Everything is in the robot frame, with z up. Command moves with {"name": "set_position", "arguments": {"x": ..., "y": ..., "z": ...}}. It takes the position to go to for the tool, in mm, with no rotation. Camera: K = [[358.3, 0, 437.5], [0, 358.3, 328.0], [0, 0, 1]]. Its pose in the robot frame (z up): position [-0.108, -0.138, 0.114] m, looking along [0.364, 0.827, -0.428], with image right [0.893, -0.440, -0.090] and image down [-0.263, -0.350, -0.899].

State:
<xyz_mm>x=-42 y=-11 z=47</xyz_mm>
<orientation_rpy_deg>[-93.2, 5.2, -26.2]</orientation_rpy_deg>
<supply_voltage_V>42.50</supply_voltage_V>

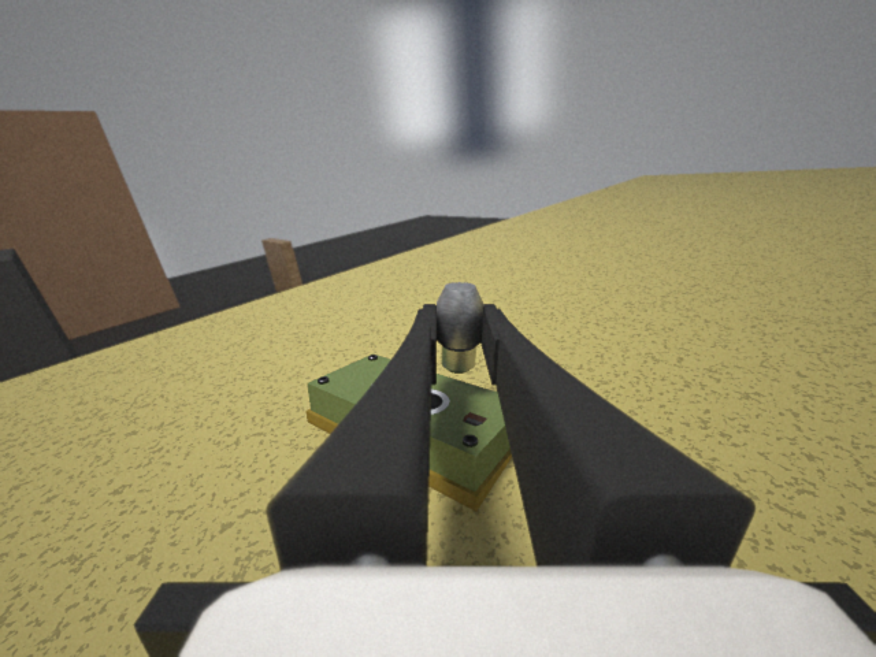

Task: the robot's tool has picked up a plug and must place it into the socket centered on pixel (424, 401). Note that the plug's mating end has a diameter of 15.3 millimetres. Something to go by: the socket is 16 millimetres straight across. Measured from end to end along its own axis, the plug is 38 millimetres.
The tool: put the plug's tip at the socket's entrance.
{"name": "set_position", "arguments": {"x": -61, "y": -13, "z": 38}}
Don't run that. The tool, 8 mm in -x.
{"name": "set_position", "arguments": {"x": -50, "y": -11, "z": 47}}
